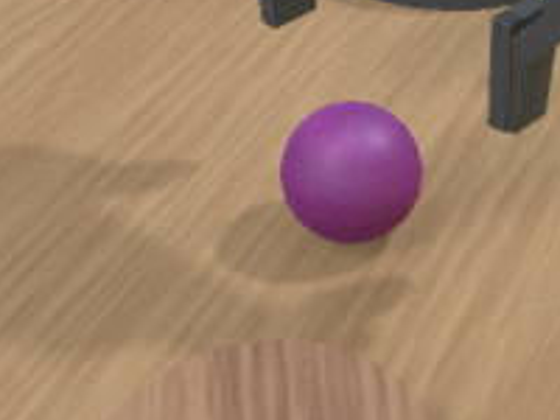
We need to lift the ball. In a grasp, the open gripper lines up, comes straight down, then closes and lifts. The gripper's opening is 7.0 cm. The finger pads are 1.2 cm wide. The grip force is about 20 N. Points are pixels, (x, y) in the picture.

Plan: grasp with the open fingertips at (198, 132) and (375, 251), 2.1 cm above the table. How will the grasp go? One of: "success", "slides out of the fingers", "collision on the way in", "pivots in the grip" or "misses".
slides out of the fingers
